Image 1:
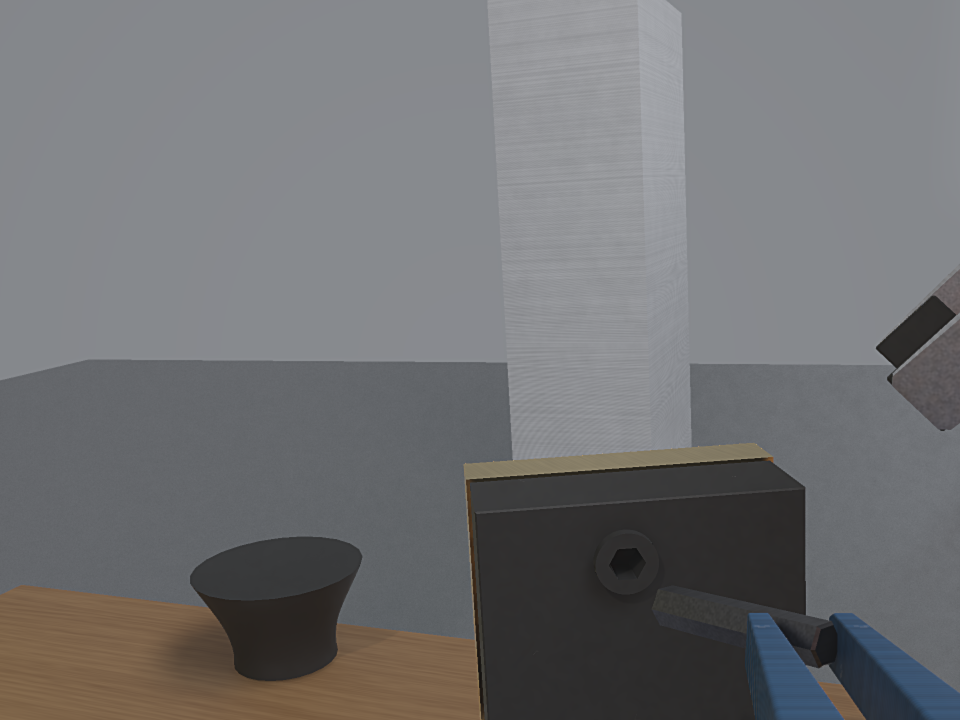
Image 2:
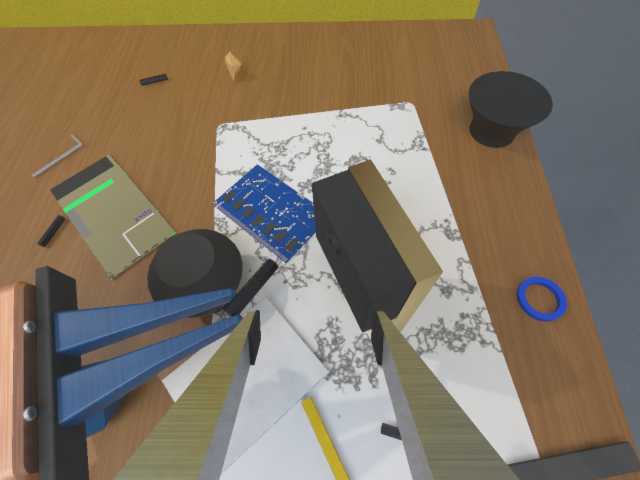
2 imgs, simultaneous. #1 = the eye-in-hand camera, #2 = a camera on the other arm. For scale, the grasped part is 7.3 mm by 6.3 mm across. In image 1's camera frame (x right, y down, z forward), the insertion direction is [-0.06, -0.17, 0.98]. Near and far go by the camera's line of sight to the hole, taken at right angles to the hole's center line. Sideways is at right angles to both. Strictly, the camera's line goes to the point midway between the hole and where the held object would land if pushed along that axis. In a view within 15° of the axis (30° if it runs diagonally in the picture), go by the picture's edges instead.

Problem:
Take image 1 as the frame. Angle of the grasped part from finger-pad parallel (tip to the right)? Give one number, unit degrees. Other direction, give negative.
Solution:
-35.9

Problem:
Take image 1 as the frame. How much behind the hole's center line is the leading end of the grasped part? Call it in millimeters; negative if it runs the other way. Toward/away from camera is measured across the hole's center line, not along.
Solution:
-4

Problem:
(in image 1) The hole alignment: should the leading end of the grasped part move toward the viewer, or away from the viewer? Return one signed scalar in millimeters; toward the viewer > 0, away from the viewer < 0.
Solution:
-4

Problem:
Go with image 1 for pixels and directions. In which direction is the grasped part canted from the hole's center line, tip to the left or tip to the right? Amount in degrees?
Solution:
32.8 degrees left

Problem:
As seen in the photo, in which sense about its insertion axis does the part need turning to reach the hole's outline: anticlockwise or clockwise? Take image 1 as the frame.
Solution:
anticlockwise
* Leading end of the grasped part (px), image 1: [664, 604]
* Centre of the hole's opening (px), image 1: [627, 564]
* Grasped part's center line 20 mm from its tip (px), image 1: [757, 627]
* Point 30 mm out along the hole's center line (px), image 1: [662, 626]
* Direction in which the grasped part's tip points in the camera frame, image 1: [-0.59, 0.01, 0.81]
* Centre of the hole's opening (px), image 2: [331, 243]
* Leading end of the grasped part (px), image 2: [273, 262]
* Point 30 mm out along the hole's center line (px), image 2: [276, 265]
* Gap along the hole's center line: 31 mm
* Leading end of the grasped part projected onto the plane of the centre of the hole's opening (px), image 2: [331, 240]
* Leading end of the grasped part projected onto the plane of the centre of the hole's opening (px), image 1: [627, 543]

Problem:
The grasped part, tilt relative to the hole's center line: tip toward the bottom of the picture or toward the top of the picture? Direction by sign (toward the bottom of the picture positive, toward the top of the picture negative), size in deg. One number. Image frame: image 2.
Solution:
-26.5

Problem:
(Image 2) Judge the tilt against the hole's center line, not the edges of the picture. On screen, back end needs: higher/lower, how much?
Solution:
Higher, 26.5°
